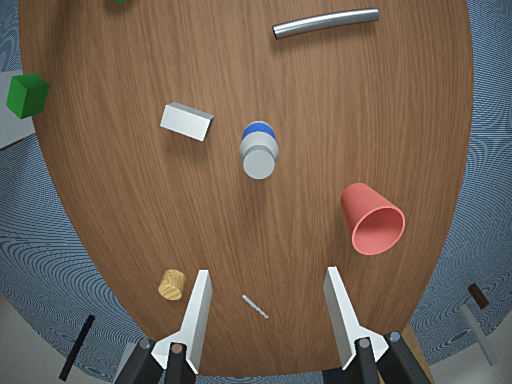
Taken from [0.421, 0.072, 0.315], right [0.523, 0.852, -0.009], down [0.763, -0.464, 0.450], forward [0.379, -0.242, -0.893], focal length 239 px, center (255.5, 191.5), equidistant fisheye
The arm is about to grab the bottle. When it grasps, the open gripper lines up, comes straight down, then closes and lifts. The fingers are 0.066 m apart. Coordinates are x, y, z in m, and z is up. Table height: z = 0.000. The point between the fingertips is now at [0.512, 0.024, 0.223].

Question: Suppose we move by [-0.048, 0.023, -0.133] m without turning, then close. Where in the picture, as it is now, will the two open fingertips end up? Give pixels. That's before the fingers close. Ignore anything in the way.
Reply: [224, 133] and [293, 132]

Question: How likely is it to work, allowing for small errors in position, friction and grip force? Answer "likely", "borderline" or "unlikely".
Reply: unlikely

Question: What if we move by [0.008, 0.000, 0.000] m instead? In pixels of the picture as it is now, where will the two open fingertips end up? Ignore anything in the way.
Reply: [219, 288] and [329, 285]

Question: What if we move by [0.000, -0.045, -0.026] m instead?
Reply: [169, 272] and [258, 275]

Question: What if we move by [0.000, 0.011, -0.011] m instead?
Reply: [228, 261] and [337, 257]

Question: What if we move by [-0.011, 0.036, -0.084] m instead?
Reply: [255, 176] and [335, 175]

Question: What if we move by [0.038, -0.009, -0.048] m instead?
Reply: [239, 267] and [319, 265]

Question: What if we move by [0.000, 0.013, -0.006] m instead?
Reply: [230, 266] and [343, 261]

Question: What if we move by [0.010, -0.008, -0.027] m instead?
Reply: [216, 264] and [311, 262]

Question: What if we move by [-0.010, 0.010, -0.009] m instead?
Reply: [216, 253] and [332, 250]
